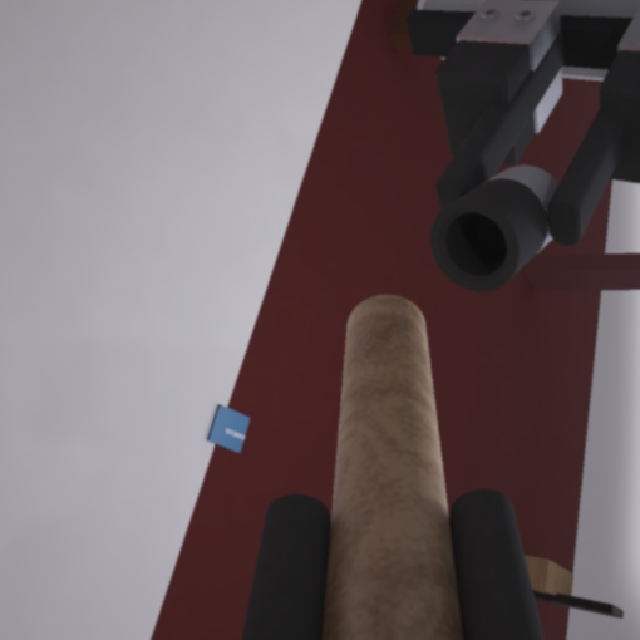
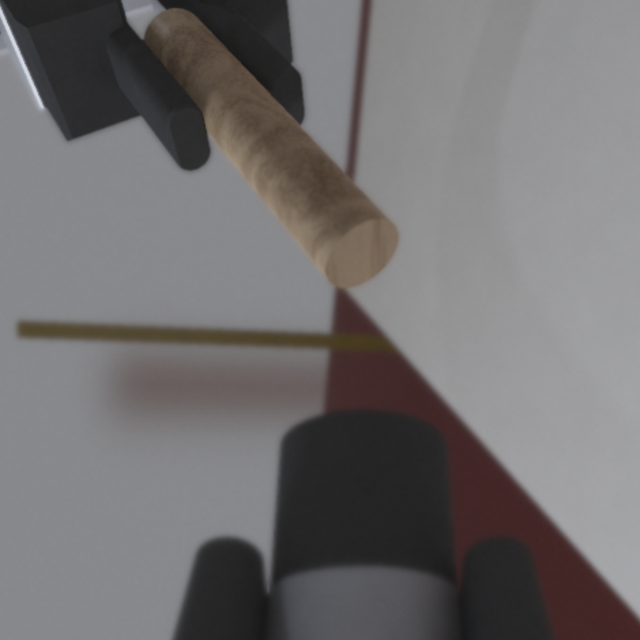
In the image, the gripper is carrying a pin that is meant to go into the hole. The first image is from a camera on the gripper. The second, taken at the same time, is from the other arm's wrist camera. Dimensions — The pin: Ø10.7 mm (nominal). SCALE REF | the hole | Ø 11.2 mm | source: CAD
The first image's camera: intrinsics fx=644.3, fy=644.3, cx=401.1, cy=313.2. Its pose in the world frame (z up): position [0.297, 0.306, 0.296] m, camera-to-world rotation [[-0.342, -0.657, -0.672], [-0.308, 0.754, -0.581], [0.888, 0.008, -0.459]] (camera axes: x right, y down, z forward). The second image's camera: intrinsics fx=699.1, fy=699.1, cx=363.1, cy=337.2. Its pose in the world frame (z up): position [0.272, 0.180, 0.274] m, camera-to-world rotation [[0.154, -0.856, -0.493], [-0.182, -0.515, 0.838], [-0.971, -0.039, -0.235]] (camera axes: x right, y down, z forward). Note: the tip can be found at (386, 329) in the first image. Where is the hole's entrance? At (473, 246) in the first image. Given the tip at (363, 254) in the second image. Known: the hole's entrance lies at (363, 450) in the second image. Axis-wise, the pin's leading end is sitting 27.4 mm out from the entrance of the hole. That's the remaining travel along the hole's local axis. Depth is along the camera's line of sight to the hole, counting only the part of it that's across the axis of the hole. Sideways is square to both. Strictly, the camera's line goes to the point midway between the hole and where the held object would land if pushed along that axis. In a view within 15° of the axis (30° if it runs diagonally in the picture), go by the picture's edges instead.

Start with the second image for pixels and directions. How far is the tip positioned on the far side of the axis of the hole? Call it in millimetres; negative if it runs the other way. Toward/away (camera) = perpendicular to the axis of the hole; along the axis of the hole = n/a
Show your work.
The second image: tip at (363, 254), hole at (363, 450)
The first image: tip at (386, 329), hole at (473, 246)
Let g be the gap along the axis, d the offset away from the second image's camera, and s the offset to the right in the second image
s ≈ -0.1 mm
In the second image it looks 23.6 mm out along the axis: 0.9 g - 0.44 d = 23.6
In the first image it looks 16.0 mm out along the axis: 0.53 g + 0.6 d + 0.6 s = 16.0
Solving: g = 27.5 mm, d = 2.5 mm
Answer: 2.5
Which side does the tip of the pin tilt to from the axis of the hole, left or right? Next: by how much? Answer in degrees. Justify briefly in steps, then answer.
Tip at (363, 254)
50 mm back along its center line: (194, 63)
If it were straight, that would be at (363, 25)
The difference has a component of 166.3 px left
At about 6.19 px/mm, that's 166.3 / 6.19 = 26.9 mm
Its back end leans asin(26.9 / 50) = 33° that way, so its tip points right
Answer: 33° right
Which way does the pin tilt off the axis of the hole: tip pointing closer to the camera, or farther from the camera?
Closer
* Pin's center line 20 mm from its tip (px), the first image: (388, 425)
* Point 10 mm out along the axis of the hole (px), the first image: (445, 268)
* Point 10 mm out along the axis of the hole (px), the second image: (363, 363)
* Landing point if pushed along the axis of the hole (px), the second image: (362, 460)
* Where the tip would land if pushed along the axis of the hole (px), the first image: (472, 260)
